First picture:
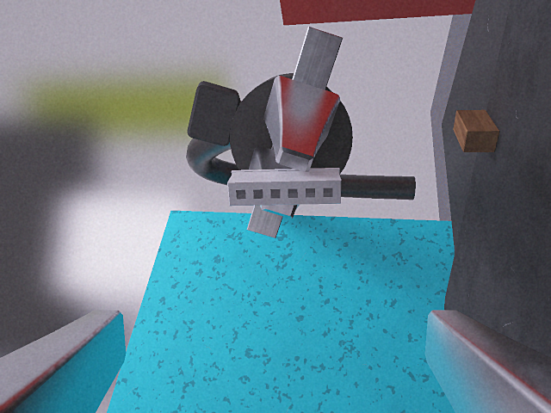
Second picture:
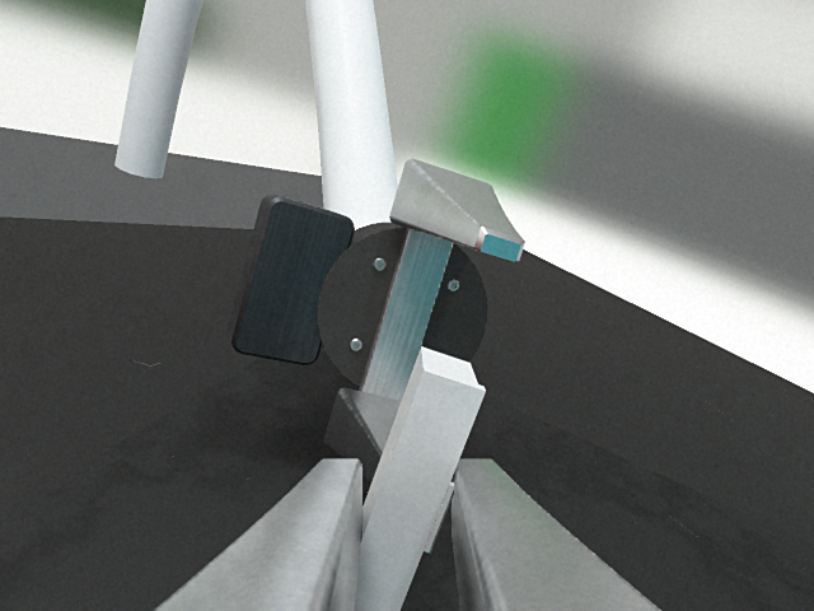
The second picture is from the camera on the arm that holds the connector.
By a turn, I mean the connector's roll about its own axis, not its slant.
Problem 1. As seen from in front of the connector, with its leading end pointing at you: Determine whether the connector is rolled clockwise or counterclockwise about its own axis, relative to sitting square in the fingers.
counterclockwise

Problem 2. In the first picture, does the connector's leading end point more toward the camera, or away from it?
toward

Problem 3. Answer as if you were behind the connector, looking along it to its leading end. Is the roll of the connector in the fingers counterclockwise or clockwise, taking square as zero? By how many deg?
19.2° clockwise

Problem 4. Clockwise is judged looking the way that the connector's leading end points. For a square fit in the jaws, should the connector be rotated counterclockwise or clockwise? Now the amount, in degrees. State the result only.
19.2° counterclockwise

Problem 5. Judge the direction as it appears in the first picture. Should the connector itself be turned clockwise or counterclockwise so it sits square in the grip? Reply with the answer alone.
clockwise
